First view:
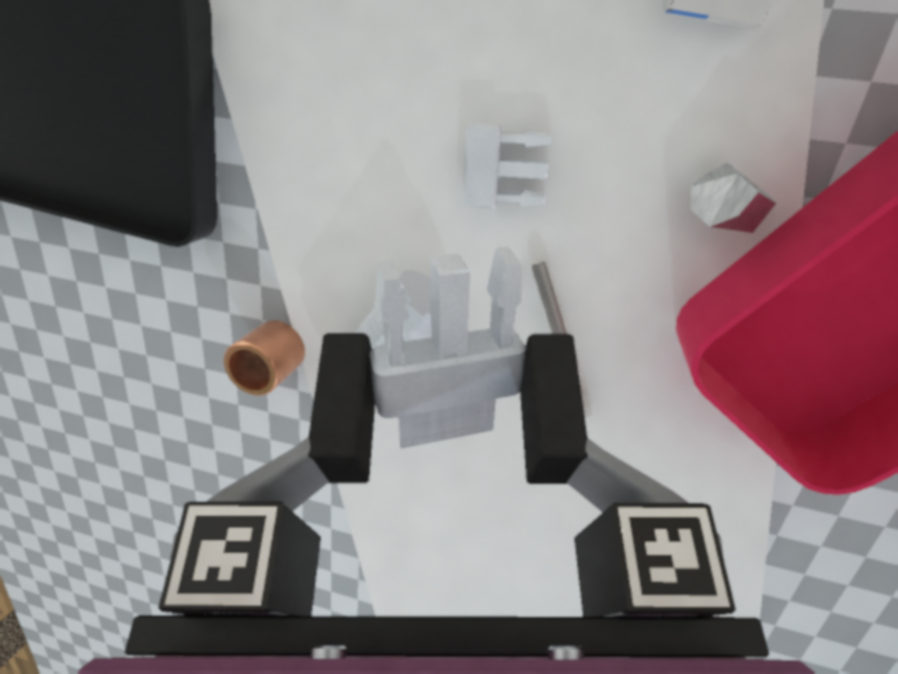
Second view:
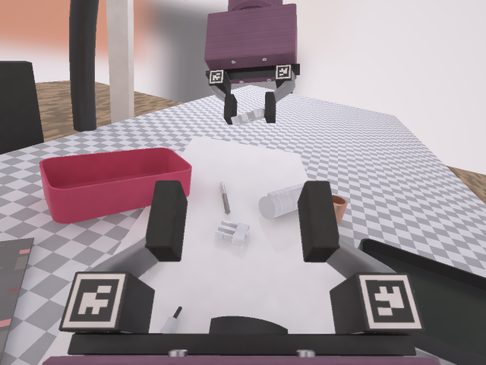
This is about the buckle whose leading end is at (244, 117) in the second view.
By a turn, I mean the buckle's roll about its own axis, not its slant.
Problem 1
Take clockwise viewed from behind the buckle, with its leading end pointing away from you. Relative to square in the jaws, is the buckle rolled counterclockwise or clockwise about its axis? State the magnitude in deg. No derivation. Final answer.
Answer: 15.5° clockwise
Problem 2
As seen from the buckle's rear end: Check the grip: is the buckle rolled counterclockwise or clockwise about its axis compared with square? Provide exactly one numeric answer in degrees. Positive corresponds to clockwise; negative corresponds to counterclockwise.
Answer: 15.5
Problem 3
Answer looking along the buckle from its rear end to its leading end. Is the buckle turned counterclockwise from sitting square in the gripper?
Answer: No
